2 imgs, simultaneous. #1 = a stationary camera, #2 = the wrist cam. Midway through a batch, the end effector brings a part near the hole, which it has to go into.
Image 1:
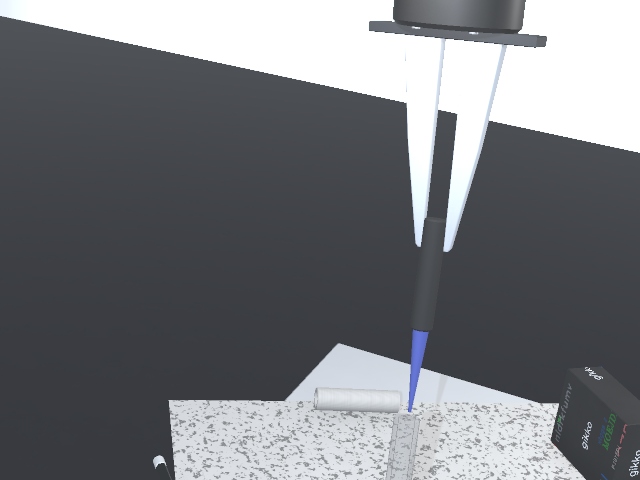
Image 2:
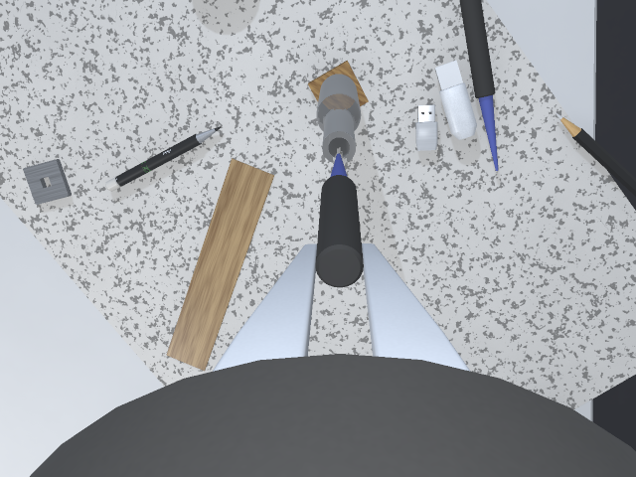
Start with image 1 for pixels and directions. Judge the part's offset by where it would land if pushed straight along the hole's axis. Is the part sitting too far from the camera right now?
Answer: Yes
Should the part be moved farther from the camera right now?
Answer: No
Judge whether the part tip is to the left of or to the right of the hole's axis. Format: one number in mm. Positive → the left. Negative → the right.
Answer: -1.1
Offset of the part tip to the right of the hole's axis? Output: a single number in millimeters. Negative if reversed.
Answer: 1.1
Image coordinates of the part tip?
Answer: (409, 411)
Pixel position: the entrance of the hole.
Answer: (407, 418)
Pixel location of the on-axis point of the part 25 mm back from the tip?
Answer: (414, 373)
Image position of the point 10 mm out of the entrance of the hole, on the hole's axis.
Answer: (409, 402)
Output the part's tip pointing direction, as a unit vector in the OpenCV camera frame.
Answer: [-0.12, 0.98, 0.17]
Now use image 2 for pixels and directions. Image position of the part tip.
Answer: (338, 155)
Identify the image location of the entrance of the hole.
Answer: (339, 148)
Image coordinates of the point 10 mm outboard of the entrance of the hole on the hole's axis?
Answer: (339, 153)
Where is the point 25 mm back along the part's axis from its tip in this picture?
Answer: (338, 170)
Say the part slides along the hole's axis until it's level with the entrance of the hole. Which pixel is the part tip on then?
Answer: (338, 153)
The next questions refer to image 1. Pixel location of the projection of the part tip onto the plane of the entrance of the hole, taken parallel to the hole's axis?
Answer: (408, 417)
